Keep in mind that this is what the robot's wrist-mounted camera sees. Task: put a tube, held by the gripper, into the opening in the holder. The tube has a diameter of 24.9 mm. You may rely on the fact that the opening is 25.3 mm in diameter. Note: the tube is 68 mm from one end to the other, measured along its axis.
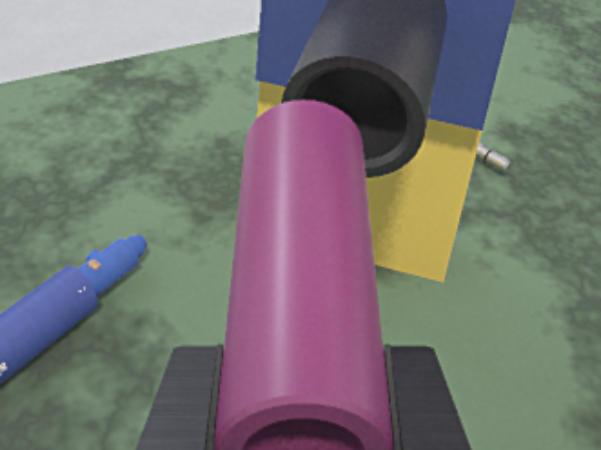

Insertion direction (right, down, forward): [0.25, -0.47, 0.85]

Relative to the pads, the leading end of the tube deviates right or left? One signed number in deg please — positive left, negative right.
0.0
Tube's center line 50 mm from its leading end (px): (303, 349)
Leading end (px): (303, 148)
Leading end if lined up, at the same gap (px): (334, 169)

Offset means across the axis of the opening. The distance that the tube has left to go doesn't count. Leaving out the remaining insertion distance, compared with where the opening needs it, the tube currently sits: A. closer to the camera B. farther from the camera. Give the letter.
A

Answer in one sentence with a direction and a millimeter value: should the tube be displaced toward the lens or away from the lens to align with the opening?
It should be displaced 2.2 mm away from the lens.
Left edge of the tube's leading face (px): (246, 135)
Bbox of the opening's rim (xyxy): [298, 73, 406, 163]
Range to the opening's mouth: 18.8 cm
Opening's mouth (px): (351, 119)
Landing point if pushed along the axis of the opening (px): (323, 100)
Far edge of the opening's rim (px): (336, 159)

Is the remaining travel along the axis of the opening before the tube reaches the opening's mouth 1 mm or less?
No
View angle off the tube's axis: 38.3°
